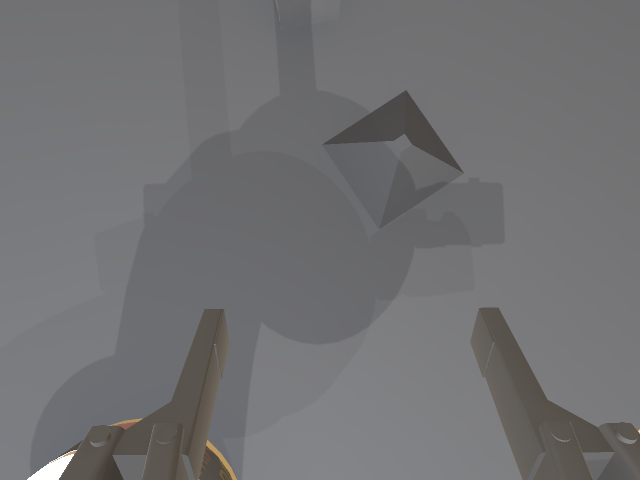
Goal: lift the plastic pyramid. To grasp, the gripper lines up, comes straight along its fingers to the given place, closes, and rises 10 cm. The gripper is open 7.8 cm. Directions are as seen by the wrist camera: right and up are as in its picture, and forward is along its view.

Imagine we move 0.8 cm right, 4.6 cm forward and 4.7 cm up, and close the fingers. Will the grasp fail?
Yes.

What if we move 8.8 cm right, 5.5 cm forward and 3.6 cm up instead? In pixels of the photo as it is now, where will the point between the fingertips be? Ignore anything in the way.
(547, 219)

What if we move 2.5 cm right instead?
(431, 325)

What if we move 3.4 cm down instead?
(350, 432)

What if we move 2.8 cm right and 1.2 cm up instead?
(439, 288)
